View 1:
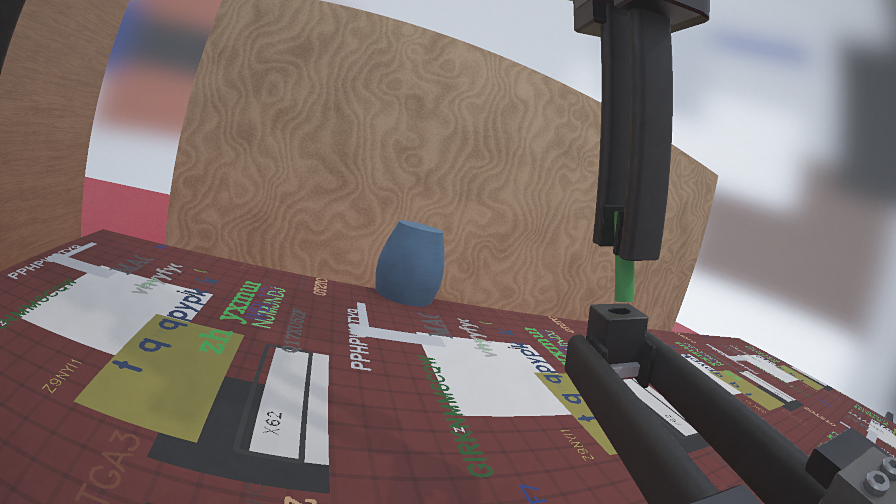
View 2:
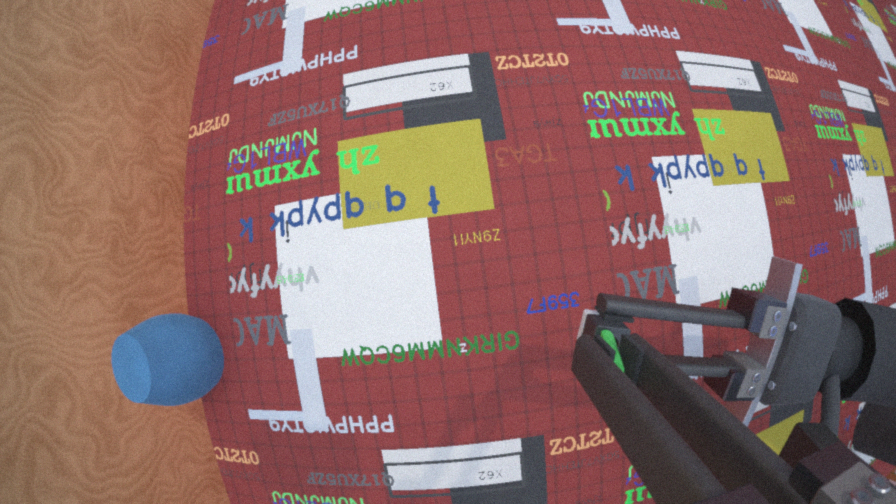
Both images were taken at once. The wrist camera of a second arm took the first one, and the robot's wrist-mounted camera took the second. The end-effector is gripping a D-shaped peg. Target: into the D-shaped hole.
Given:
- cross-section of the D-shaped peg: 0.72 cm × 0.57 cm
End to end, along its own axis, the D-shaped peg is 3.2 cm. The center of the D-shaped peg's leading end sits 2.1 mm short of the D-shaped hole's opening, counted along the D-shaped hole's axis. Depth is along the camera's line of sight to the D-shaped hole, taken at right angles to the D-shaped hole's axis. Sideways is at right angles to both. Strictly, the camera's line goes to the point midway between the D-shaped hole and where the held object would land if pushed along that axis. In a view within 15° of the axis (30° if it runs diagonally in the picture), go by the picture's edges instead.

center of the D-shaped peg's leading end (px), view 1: (624, 301)
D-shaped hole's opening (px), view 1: (618, 310)
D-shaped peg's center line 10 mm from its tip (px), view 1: (624, 273)
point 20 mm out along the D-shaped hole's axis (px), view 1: (625, 253)
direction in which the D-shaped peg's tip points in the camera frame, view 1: [-0.01, 1.00, -0.04]
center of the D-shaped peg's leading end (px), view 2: (605, 338)
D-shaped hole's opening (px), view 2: (609, 345)
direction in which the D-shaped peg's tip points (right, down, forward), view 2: [0.30, -0.13, 0.94]
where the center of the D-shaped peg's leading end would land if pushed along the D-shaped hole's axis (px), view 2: (603, 336)
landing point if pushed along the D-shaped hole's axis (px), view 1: (623, 306)
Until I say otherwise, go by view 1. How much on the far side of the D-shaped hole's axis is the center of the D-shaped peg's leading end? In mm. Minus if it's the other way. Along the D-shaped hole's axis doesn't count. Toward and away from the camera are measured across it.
5.3
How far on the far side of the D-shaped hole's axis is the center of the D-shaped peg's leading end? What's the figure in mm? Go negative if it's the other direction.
5.3
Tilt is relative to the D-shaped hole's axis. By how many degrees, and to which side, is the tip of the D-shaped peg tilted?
6° to the right
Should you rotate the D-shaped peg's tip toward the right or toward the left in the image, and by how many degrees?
Toward the left, 6°
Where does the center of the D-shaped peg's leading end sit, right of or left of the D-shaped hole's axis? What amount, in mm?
right, 1.5 mm
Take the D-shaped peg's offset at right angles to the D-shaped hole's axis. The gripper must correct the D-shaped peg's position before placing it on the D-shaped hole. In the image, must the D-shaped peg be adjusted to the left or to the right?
To the left
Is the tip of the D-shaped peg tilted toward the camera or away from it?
toward
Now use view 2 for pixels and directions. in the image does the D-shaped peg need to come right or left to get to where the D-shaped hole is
right
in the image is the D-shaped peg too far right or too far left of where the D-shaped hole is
too far left
